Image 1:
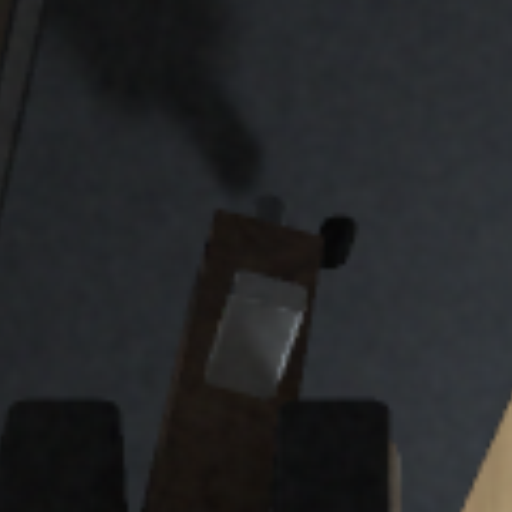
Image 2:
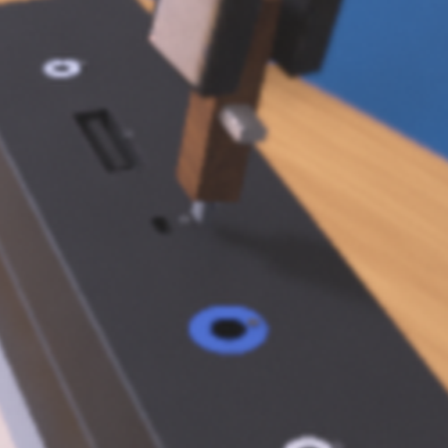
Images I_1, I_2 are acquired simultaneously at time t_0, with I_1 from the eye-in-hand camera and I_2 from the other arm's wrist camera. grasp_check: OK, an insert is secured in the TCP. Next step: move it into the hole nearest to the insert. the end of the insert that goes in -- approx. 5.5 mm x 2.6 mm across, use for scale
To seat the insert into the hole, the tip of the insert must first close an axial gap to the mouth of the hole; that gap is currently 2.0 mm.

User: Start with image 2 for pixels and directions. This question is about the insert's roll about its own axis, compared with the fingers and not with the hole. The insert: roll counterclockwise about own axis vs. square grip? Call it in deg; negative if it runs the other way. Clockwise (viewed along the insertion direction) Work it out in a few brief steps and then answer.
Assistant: Across its tip, its midline runs from (195, 217) to (209, 217)
Square in the fingers, that would run from (196, 218) to (208, 215)
So it's rolled about 16° clockwise
Answer: -16
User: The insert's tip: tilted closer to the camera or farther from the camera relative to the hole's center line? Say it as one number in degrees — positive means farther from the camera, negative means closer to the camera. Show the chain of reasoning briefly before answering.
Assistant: Tip at (202, 217)
20 mm back along its center line: (222, 114)
If it were straight, that would be at (204, 115)
The difference has a component of 2.7 px farther from the camera
At about 2.86 px/mm, that's 2.7 / 2.86 = 0.9 mm
Its tail end leans asin(0.9 / 20) = 3° that way, so its tip points closer to the camera
Answer: -3
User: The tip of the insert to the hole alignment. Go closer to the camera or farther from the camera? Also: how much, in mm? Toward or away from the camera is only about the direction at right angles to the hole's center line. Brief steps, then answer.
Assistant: Image 2: tip at (202, 217), hole at (162, 225)
Image 1: tip at (265, 220), hole at (334, 242)
Let g be the gap along the axis, d the offset away from image 2's camera, and s the offset to the right in image 2
s ≈ 7.0 mm
In image 2 it looks 1.4 mm out along the axis: 0.84 g + 0.54 d - 0.01 s = 1.4
In image 1 it looks -5.2 mm across the axis (right is positive): -0.62 d - 0.78 s = -5.2
Solving: g = 2.0 mm, d = -0.4 mm
Answer: 0.4 mm farther
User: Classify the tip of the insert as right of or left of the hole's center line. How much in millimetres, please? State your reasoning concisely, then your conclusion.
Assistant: Tip at (202, 217), hole at (162, 225)
Gap along the axis ≈ 2.0 mm
Pushed straight in, it lands at (202, 226)
Its miss has a component of 40.0 px right
Scale that way ≈ 5.72 px/mm
Offset = 40.0 / 5.72 = 7.0 mm
Answer: 7.0 mm right
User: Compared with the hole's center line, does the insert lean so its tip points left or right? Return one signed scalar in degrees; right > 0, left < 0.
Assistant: -8
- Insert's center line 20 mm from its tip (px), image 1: (231, 396)
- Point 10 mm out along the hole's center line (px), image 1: (341, 329)
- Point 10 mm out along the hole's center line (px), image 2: (162, 175)
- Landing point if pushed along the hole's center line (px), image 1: (264, 203)
